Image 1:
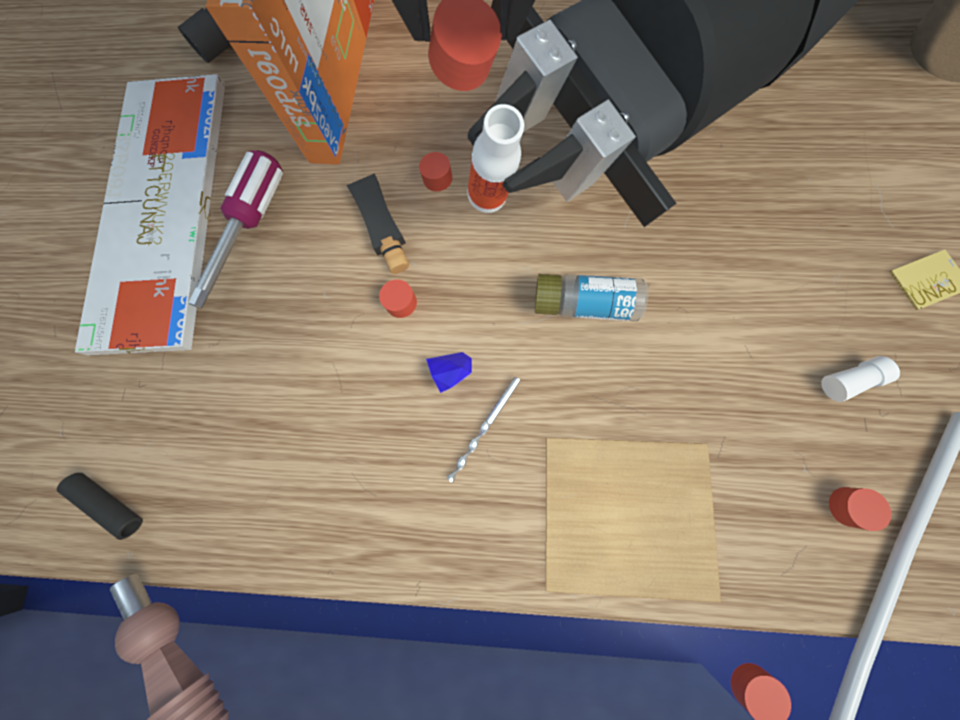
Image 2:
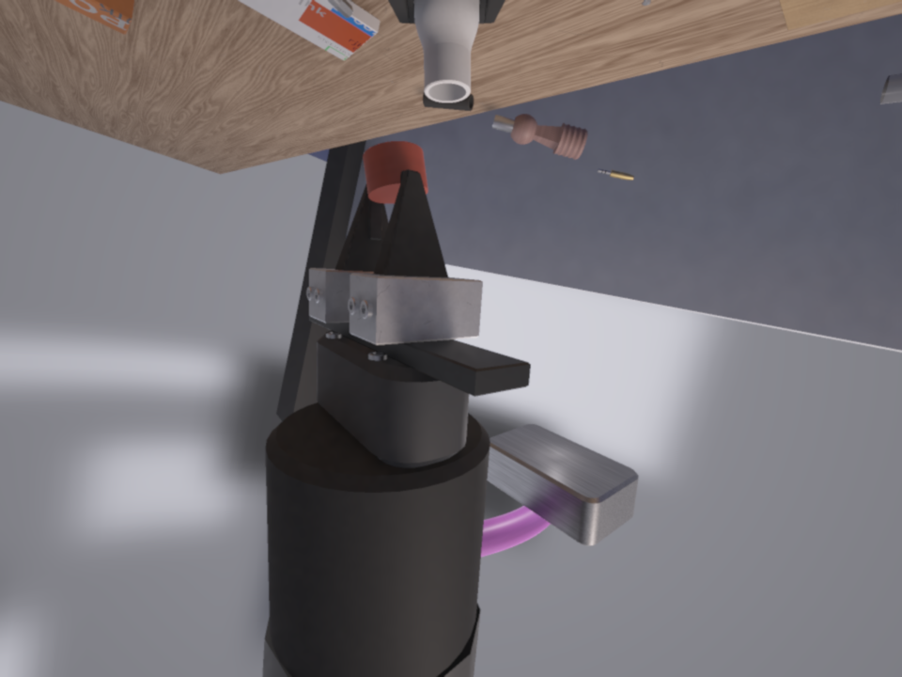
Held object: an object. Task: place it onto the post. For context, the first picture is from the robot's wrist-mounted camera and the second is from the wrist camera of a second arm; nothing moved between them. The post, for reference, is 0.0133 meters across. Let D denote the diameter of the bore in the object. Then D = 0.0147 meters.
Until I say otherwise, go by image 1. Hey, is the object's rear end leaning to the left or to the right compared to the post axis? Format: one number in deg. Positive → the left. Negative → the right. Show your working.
Leading end at [459, 59]
10 mm back along its center line: [466, 34]
If it were straight, that would be at [460, 32]
The difference has a component of 5.6 px to the right
At about 3.74 px/mm, that's 5.6 / 3.74 = 1.5 mm
Its rear end leans asin(1.5 / 10) = 9° that way, so its leading end points to the left
Answer: -9

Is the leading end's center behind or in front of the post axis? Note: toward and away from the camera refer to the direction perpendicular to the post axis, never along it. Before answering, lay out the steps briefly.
Image 1: leading end at [459, 59], post at [504, 123]
Image 2: leading end at [393, 154], post at [447, 92]
Let g be the gap along the axis, d the offset away from image 1's camera, and s the offset to the right in image 1
s ≈ -16.5 mm
In image 1 it looks 12.6 mm out along the axis: 0.53 g + 0.84 d + 0.08 s = 12.6
In image 2 it looks 16.1 mm out along the axis: 0.91 g - 0.29 d - 0.29 s = 16.1
Solving: g = 14.7 mm, d = 7.3 mm
Answer: behind
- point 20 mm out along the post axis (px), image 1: [514, 82]
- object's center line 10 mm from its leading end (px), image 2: [397, 187]
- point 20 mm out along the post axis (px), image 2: [447, 165]
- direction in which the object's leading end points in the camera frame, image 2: [-0.13, -0.99, -0.05]
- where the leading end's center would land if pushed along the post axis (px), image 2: [391, 103]
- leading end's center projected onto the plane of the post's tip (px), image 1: [457, 92]
